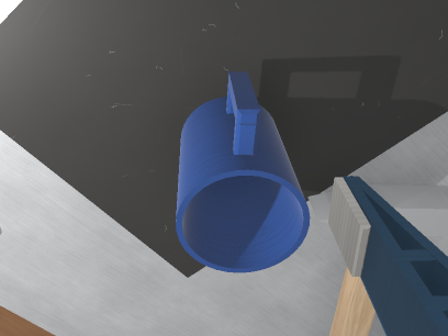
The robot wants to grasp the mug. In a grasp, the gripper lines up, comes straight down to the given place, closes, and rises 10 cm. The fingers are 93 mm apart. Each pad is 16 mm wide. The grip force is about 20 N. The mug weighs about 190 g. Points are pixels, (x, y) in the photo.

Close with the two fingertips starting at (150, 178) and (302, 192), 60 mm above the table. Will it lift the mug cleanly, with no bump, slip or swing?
Yes
